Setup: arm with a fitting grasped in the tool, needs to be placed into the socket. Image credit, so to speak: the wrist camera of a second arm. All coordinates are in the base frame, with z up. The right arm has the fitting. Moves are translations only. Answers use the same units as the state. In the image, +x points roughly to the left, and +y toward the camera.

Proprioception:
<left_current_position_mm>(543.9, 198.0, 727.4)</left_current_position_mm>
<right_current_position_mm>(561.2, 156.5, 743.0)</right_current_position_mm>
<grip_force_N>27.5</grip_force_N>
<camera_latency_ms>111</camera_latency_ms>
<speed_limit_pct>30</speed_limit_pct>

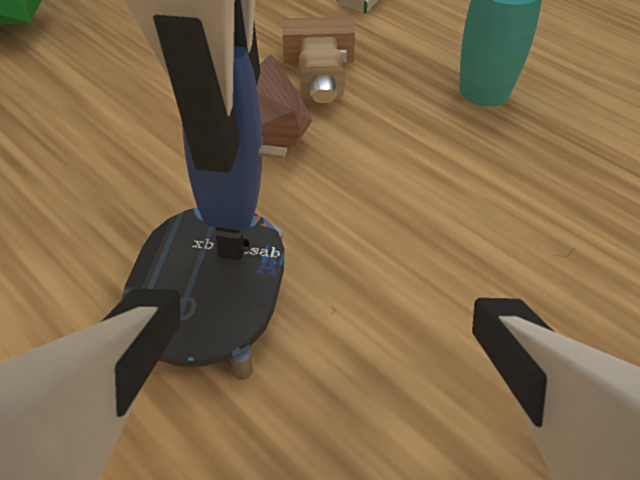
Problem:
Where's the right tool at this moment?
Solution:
(561.2, 156.5, 743.0)
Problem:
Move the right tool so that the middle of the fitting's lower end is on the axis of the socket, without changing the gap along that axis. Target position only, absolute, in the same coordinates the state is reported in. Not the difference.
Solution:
(560.2, 152.8, 743.0)
